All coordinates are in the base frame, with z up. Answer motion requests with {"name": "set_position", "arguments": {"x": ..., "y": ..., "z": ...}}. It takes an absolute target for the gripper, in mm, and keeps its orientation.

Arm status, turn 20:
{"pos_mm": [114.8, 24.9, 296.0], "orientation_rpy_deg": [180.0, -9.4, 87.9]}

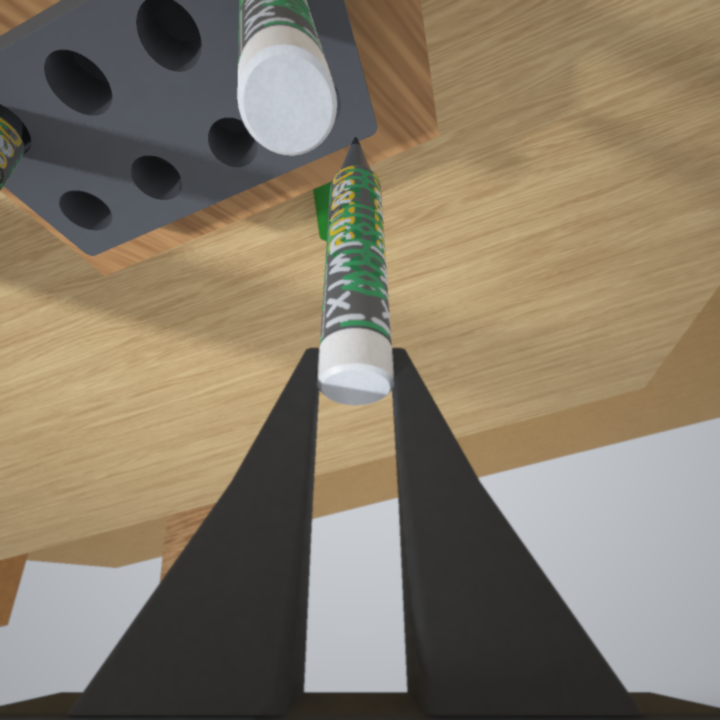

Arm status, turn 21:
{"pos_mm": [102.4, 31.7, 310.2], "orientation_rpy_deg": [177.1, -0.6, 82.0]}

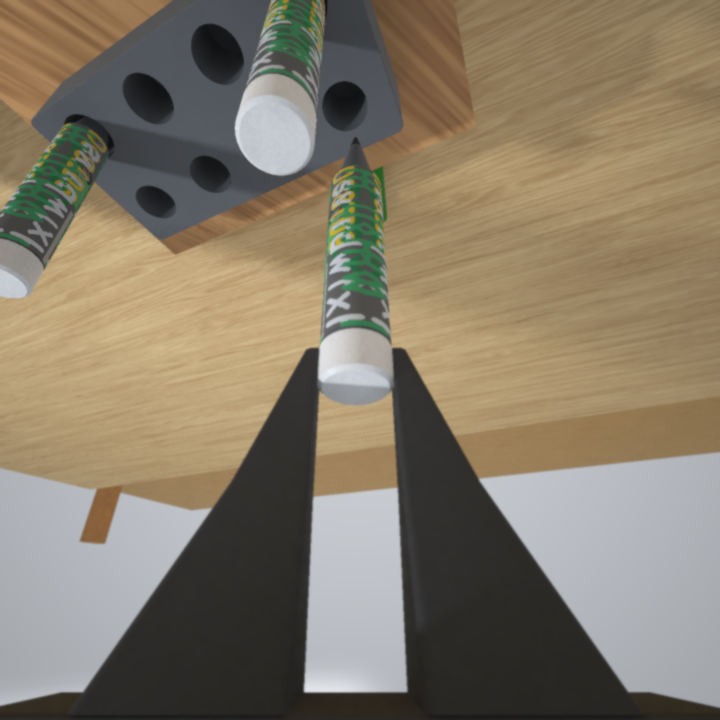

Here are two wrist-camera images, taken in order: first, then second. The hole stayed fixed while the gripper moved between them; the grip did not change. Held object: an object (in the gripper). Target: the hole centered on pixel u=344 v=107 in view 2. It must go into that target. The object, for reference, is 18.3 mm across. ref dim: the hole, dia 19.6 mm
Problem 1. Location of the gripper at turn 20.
[114.8, 24.9, 296.0]

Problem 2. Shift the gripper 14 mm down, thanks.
{"name": "set_position", "arguments": {"x": 102.4, "y": 31.7, "z": 296.2}}
